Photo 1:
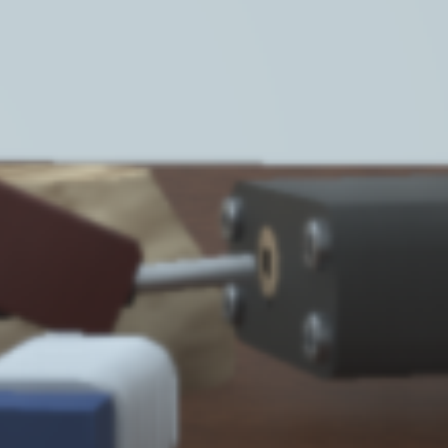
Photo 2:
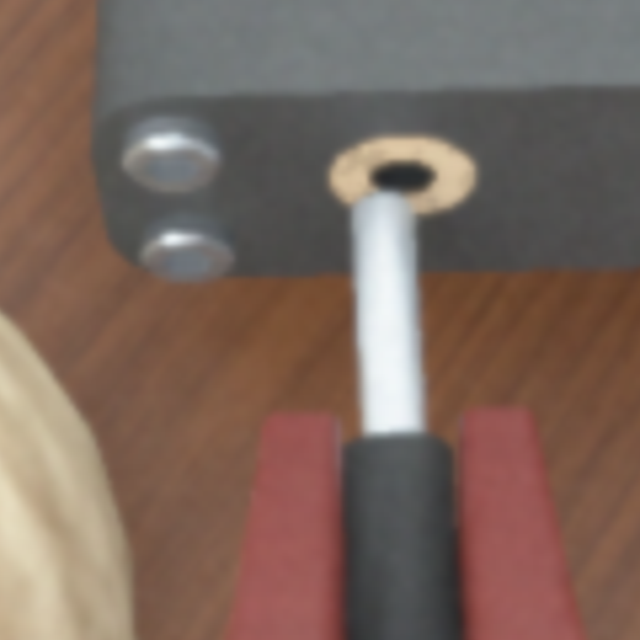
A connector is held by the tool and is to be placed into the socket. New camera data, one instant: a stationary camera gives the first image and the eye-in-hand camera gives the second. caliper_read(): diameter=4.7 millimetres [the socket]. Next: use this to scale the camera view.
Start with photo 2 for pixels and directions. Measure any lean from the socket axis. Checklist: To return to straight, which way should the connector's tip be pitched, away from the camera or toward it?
The tip should be pitched 3° away from the camera.
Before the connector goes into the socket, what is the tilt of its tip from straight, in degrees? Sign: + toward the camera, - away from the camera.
+3°
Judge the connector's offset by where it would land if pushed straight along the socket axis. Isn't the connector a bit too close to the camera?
No
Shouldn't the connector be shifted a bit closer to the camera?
Yes
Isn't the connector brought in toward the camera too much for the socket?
No
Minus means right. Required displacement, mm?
-1.4 mm
